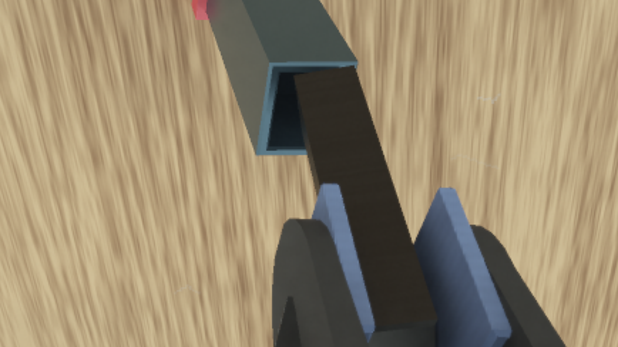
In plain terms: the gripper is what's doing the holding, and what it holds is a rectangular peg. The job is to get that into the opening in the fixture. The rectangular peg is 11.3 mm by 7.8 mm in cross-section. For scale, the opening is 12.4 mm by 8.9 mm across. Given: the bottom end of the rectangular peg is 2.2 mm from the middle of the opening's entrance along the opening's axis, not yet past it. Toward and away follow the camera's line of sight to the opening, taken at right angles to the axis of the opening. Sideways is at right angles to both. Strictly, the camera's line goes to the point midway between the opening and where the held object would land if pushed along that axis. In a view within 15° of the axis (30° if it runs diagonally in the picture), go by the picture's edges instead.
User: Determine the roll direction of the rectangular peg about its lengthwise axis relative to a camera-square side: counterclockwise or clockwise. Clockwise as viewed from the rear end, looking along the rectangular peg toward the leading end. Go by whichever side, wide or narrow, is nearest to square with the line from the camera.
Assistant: Clockwise

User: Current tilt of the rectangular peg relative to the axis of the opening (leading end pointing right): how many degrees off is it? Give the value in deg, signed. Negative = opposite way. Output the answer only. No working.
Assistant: 8

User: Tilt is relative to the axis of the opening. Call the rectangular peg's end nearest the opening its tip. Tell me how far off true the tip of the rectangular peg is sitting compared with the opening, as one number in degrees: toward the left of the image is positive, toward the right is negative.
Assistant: -8°

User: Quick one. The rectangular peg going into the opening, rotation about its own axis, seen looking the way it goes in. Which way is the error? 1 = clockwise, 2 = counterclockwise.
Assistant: 2

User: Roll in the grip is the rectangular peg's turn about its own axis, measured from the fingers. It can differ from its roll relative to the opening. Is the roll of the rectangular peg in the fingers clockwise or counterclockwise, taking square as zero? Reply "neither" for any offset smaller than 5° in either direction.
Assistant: Counterclockwise

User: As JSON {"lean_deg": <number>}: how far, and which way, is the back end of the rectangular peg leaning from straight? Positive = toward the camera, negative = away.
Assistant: {"lean_deg": -7}

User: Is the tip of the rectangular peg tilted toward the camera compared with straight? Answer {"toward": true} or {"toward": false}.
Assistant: {"toward": true}

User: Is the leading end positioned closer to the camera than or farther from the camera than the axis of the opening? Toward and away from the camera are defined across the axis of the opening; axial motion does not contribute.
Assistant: Closer

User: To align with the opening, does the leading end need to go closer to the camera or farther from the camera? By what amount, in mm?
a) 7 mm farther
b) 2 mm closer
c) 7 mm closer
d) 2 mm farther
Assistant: d

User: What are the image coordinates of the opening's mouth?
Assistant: (306, 111)

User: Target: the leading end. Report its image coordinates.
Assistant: (326, 98)

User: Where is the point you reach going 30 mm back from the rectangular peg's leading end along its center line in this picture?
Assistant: (381, 297)

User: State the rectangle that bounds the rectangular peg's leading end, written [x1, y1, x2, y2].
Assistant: [293, 62, 358, 131]

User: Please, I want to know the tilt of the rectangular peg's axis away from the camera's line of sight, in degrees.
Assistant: 46°

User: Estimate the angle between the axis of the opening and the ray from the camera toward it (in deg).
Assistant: 38°

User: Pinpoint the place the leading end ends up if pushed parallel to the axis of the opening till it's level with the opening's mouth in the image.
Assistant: (322, 89)

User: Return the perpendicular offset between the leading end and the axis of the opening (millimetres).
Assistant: 4 mm
